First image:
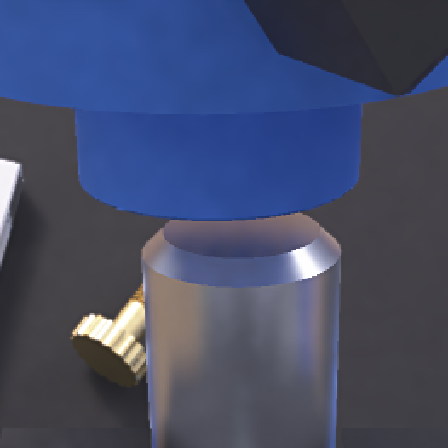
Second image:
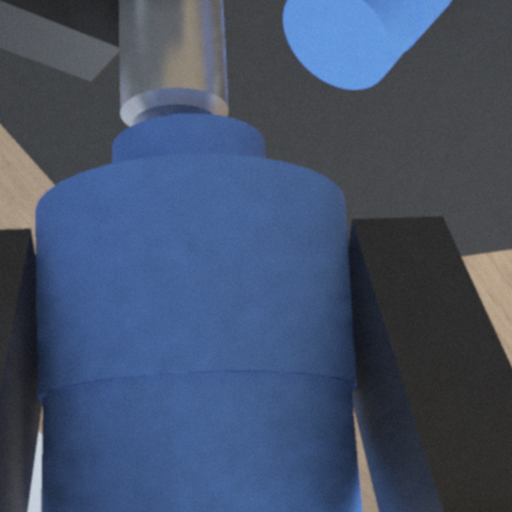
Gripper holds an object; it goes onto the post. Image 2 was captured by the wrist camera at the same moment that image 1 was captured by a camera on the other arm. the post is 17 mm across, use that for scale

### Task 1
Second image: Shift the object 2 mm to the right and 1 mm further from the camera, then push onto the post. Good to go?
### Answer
No. That move goes the wrong way. Move the object 2 mm to the left and 1 mm further from the camera. Then push it straight on.
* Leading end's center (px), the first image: (219, 176)
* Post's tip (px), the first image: (241, 229)
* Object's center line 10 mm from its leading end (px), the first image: (217, 55)
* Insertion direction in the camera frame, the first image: [0.02, 0.87, 0.49]
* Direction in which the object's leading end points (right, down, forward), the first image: [0.02, 0.87, 0.49]
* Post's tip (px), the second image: (174, 123)
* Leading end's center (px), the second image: (188, 146)
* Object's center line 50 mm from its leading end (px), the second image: (200, 481)
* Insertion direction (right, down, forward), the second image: [-0.04, -0.96, 0.29]
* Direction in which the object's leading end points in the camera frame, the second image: [-0.04, -0.96, 0.29]
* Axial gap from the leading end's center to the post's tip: 4 mm
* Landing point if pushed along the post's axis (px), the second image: (187, 120)
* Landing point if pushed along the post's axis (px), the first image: (220, 225)
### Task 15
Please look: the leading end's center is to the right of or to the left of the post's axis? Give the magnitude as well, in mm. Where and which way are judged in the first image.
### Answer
Left, 2 mm
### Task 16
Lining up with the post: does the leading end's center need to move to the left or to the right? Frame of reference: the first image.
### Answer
Right
